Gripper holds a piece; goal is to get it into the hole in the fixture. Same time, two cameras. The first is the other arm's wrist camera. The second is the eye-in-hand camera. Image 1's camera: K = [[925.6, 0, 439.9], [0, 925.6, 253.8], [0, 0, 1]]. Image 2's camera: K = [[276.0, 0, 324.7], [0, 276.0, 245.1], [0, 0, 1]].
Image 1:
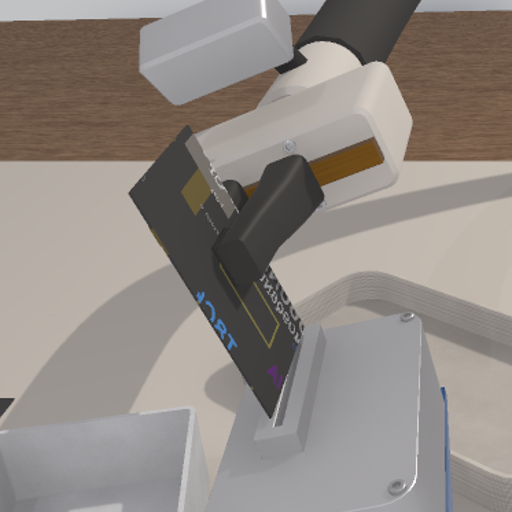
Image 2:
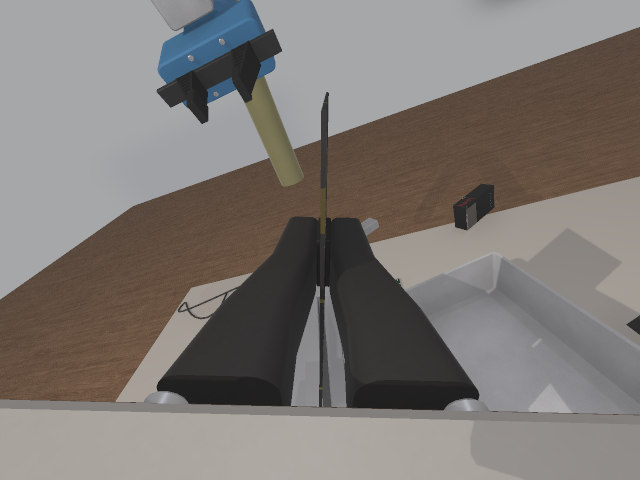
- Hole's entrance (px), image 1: (290, 376)
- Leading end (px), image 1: (288, 369)
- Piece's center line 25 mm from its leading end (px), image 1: (254, 312)
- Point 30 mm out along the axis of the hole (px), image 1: (262, 303)
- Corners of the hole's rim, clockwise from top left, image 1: (297, 335), (304, 333), (281, 424), (273, 426)
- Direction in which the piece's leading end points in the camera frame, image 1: [0.39, 0.82, 0.42]
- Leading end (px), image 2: (322, 342)
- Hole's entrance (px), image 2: (322, 342)
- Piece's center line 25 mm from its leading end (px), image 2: (323, 294)
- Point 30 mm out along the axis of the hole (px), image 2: (309, 287)
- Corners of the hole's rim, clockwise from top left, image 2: (317, 296), (322, 295), (331, 413), (323, 415)
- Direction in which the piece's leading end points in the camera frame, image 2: [-0.02, 0.85, 0.52]
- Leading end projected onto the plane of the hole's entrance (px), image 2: (323, 345)
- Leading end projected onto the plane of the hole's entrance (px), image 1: (290, 374)
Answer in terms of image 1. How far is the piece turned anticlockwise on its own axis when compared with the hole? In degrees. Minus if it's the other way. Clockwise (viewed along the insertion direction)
-4
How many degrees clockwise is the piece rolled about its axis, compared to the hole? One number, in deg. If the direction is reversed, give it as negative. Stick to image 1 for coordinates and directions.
4
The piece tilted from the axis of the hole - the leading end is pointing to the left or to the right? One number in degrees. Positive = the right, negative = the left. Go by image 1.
9
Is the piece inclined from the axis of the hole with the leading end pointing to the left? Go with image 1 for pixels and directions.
No
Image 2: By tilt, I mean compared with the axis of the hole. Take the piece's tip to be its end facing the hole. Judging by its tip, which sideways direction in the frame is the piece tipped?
Left
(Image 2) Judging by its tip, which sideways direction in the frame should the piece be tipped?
Right
